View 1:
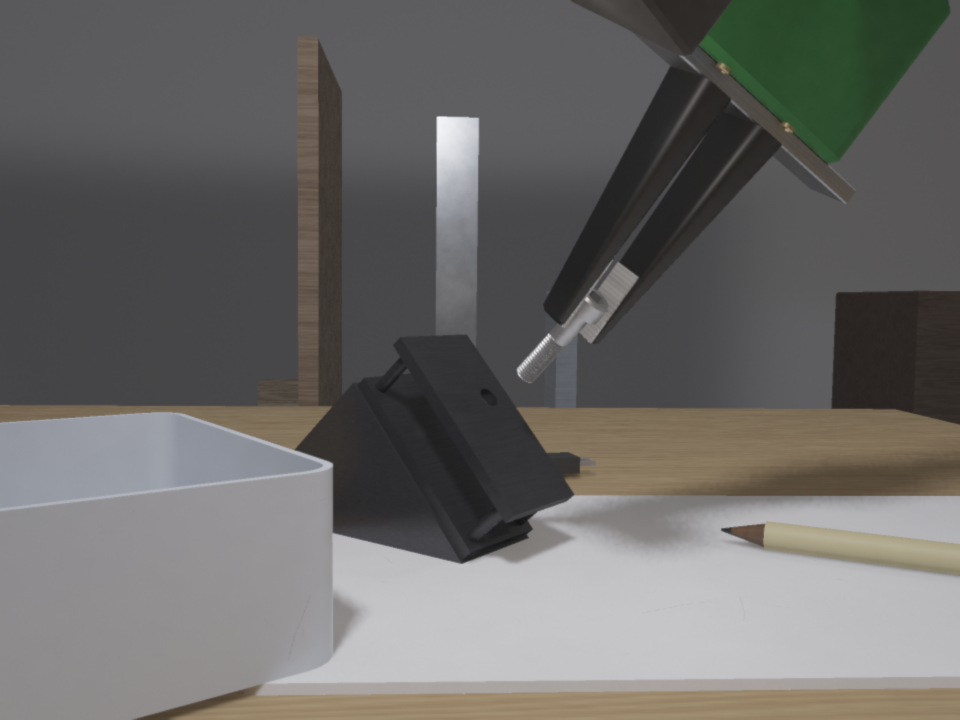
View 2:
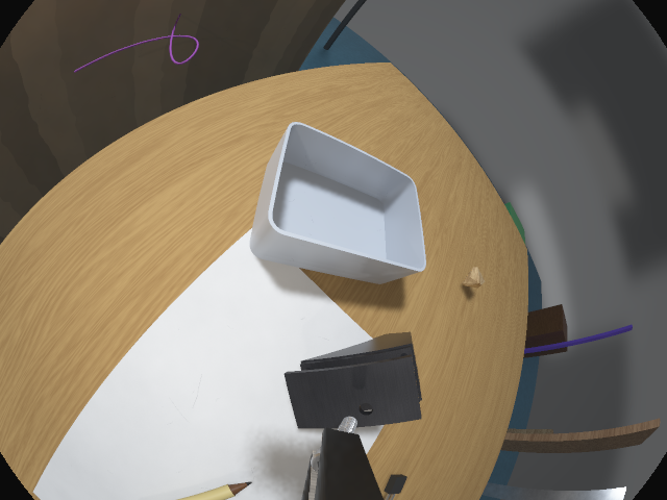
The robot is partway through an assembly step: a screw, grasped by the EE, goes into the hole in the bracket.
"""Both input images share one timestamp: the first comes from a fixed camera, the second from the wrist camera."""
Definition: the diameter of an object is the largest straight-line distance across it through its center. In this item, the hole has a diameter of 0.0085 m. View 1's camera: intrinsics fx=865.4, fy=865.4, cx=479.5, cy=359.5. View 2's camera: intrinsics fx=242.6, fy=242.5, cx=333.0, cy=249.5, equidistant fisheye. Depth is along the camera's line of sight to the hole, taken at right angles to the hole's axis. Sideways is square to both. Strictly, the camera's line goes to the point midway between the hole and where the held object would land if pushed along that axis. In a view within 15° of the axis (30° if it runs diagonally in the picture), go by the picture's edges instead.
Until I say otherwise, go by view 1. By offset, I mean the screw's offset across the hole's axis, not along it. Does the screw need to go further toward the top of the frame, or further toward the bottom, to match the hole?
Further toward the top
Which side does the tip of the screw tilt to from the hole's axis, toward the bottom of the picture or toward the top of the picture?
Down
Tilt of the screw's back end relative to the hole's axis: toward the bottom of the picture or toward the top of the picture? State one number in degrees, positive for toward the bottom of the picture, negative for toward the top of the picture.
-3.0
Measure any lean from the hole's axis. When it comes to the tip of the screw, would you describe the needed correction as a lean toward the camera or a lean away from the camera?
Toward
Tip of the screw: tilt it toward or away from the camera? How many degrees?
Toward, 2.6°
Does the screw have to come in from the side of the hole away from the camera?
No
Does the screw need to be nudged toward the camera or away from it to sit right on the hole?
Away from it
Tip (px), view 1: (524, 375)
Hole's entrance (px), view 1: (489, 397)
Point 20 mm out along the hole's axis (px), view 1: (521, 365)
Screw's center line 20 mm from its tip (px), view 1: (557, 340)
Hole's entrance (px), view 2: (365, 409)
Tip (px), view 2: (350, 422)
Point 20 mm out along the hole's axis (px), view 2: (359, 425)
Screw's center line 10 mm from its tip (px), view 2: (345, 430)
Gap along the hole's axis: 19.9 mm
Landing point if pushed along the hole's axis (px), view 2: (357, 406)
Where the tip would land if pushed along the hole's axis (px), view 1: (491, 407)
